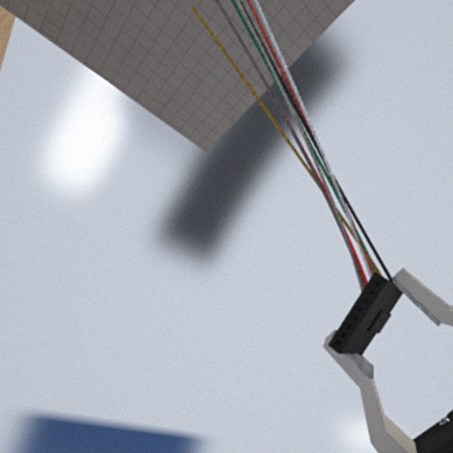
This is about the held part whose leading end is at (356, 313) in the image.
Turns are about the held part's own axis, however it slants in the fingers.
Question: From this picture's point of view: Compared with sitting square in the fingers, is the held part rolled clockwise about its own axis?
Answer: No
